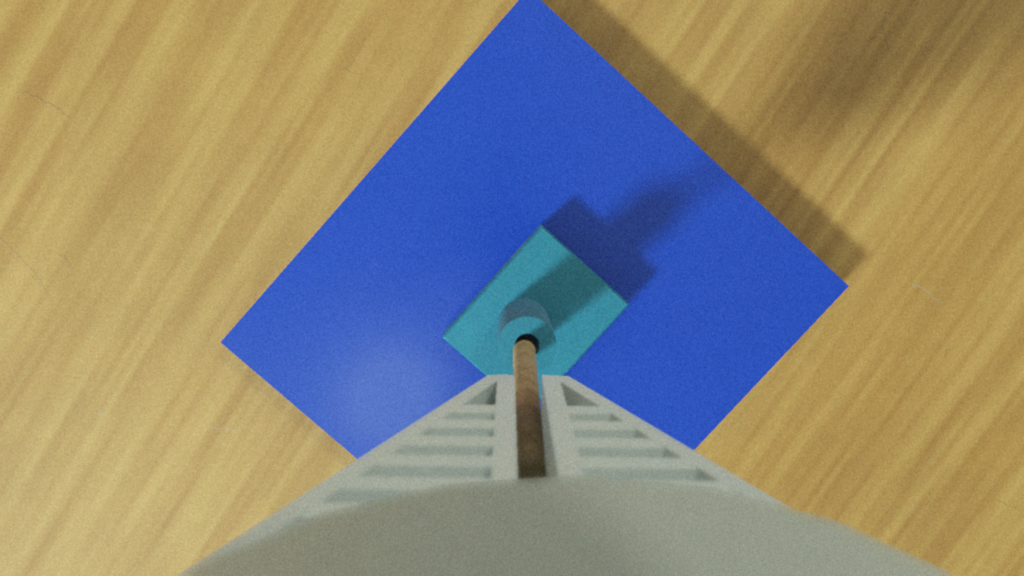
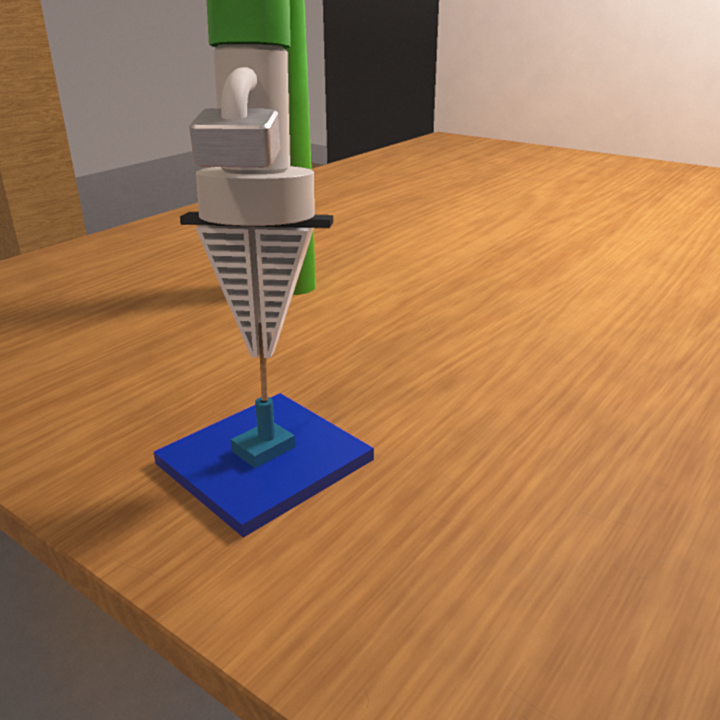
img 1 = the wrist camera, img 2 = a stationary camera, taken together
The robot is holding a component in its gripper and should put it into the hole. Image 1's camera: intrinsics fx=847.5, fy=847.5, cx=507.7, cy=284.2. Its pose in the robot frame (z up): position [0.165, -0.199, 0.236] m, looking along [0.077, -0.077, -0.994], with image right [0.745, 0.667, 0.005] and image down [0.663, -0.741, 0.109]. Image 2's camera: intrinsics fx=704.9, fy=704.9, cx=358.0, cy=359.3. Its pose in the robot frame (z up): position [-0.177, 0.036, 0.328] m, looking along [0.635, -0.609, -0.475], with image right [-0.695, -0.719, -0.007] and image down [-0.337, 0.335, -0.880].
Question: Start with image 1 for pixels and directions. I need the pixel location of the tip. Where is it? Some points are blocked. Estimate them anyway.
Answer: (524, 349)
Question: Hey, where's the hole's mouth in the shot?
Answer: (527, 346)
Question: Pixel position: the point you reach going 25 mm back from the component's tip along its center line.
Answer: (526, 391)
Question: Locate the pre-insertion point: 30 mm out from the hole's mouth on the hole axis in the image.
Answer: (531, 375)
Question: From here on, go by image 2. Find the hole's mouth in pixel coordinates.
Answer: (263, 401)
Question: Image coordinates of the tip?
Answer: (264, 400)
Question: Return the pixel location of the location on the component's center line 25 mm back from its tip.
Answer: (263, 368)
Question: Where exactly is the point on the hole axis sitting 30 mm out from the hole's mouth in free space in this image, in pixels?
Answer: (260, 365)
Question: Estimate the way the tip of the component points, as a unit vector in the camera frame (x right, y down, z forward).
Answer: [-0.01, 0.93, 0.36]
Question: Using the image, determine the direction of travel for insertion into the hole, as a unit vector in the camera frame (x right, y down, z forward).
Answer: [0.01, 0.88, 0.48]
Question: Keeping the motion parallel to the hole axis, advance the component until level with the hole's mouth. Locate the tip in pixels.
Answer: (264, 400)
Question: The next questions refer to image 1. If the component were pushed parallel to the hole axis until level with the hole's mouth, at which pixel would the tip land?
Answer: (524, 349)
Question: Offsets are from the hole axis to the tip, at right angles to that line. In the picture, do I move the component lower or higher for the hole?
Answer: Move it higher in the picture.
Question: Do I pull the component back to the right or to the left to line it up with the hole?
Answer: right
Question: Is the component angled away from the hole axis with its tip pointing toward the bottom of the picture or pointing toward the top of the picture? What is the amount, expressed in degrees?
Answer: 7 degrees up
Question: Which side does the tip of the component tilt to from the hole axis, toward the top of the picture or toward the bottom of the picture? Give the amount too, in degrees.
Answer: 7 degrees up
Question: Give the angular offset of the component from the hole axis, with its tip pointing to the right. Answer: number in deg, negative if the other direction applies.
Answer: 0
